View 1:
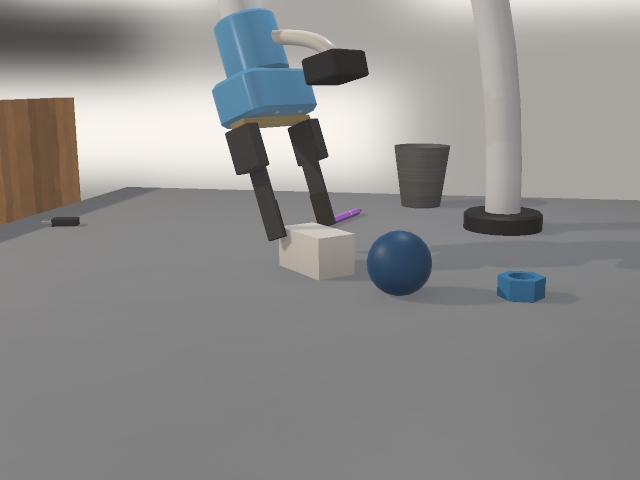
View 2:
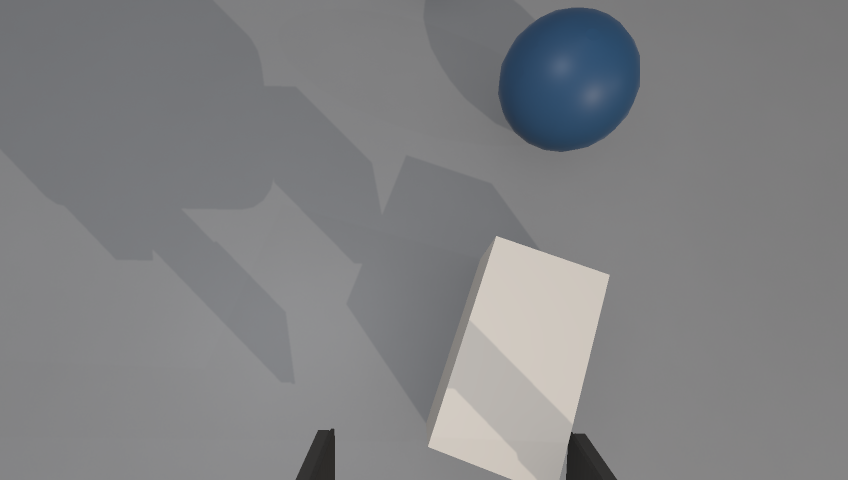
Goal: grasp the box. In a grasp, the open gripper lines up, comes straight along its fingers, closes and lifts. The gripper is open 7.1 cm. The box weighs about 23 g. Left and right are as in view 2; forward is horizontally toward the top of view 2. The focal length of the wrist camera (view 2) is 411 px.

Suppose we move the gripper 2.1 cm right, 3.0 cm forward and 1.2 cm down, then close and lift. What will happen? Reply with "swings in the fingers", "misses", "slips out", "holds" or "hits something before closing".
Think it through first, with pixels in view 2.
Open fingertips: (405, 356) and (606, 359)
Their height above the table: 1.6 cm
Way in: clear.
The fingers overlap it by 2.6 cm from their tips.
Width at the pads: 4.8 cm
Once gripped, the pads press on it head-on.
Weight: about 23 g
Center of mass: (510, 355)
The pads can hold that.
Answer: holds
